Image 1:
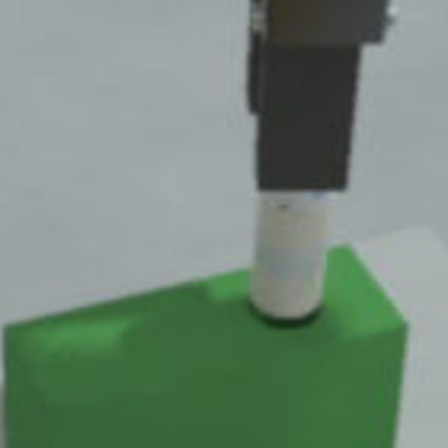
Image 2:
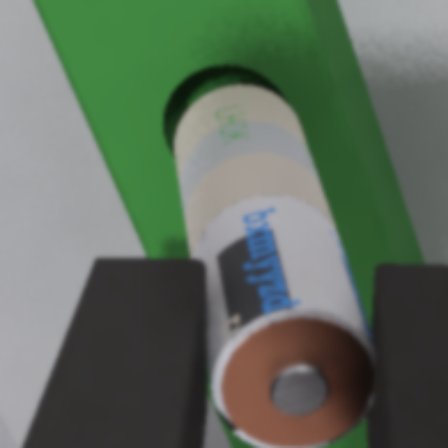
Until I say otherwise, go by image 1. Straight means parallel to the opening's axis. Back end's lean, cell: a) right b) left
a
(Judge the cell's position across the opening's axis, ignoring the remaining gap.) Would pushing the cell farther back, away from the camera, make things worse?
No
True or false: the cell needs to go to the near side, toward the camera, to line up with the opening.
False
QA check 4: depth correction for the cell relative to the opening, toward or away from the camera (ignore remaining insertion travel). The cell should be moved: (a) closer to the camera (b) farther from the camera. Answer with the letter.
b
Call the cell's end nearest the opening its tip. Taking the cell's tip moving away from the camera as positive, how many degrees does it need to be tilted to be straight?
-8°
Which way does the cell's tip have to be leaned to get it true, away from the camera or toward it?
Toward
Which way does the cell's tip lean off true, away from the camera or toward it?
Away
